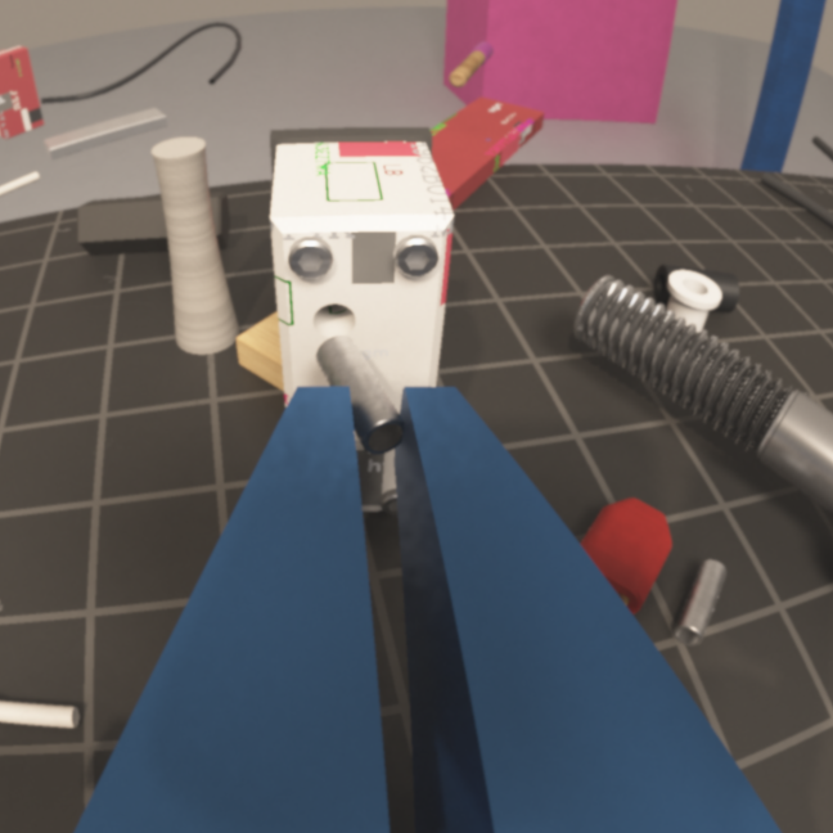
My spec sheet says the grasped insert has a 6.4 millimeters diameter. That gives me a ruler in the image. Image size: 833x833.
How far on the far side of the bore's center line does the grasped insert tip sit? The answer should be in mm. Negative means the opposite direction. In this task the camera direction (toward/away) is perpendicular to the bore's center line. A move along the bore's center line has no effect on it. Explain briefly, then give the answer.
Tip at (335, 352), bore at (334, 320)
Gap along the axis ≈ 7.1 mm
Pushed straight in, it lands at (334, 324)
Its miss has a component of 3.2 px farther from the camera
Scale that way ≈ 5.11 px/mm
Offset = 3.2 / 5.11 = 0.6 mm
Final answer: 0.6

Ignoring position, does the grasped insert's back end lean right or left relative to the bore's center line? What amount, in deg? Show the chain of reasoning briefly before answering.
Tip at (335, 352)
10 mm back along its center line: (360, 395)
If it were straight, that would be at (338, 398)
The difference has a component of 22.9 px right
At about 7.23 px/mm, that's 22.9 / 7.23 = 3.2 mm
Its back end leans asin(3.2 / 10) = 19° that way, so its tip points left
Final answer: right, 19 deg
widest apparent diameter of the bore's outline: 43 px
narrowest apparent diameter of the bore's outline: 34 px
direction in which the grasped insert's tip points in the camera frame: [-0.32, -0.67, 0.67]
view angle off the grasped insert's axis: 43 deg
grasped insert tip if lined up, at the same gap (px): (335, 349)
